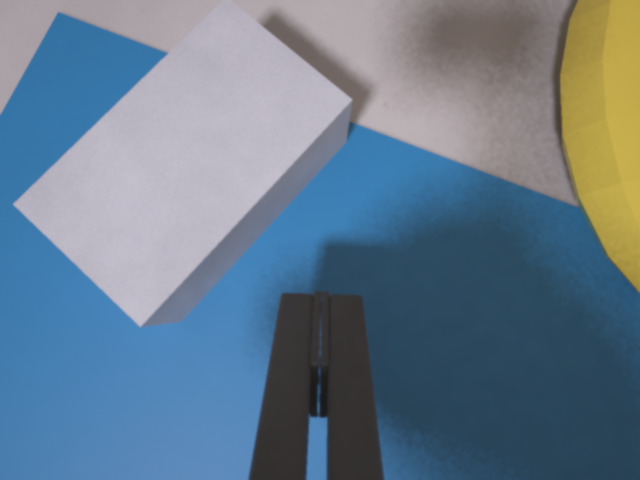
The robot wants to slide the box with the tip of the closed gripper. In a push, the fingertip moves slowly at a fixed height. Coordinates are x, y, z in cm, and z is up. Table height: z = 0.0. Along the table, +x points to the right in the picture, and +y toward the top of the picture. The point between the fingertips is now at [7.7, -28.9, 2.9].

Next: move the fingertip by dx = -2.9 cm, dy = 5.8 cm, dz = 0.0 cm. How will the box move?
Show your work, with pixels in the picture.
The push goes from [321, 316] to [231, 133].
In the picture, it goes mostly up.
The center of mass is at [202, 169]. Projected to the push's height, it's at [191, 156].
The push's line passes right of the center of mass.
Pushing up, right of the center of mass, turns it counterclockwise.
Answer: It slides, and turns counterclockwise by about 25° (seen from above).
